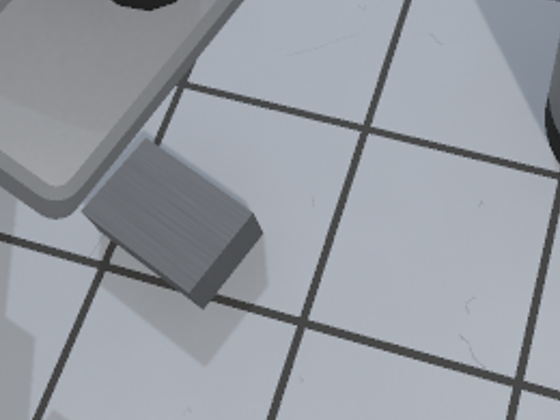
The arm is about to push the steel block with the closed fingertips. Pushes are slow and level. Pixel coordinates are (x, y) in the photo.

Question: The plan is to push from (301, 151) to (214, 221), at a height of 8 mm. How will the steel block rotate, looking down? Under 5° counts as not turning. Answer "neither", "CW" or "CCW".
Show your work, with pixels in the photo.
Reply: In the photo, it goes mostly left.
The center of mass is at (174, 222).
The push's line passes below the center of mass.
Pushing left, below the center of mass, turns it clockwise.
Answer: CW
